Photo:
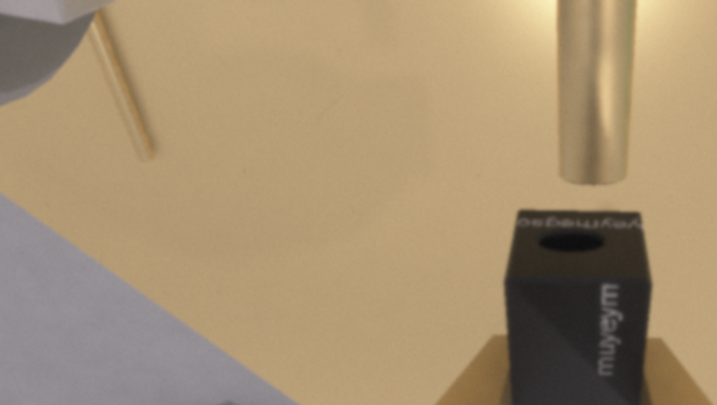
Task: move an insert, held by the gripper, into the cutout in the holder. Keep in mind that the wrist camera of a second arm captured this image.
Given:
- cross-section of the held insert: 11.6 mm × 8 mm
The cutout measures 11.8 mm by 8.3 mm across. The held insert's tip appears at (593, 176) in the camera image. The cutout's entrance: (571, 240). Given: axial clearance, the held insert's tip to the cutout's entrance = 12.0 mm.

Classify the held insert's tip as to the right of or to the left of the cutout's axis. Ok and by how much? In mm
3.6 mm right
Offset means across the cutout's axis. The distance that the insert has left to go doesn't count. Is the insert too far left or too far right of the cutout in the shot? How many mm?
Right, 3.6 mm
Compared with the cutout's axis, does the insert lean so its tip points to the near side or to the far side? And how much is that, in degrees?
1 deg to the far side
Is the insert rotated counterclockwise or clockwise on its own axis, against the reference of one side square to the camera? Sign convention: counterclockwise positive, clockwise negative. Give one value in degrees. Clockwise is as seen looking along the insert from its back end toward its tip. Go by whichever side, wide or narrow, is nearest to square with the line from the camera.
3
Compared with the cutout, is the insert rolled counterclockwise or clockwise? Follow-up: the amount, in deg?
2 deg counterclockwise
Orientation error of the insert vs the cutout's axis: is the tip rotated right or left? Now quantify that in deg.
1 deg right
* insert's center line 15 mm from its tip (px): (595, 81)
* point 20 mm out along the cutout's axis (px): (572, 127)
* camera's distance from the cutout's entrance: 11.4 cm
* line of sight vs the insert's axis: 67 deg
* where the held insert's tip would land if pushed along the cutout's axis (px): (591, 240)
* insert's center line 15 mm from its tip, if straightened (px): (595, 81)
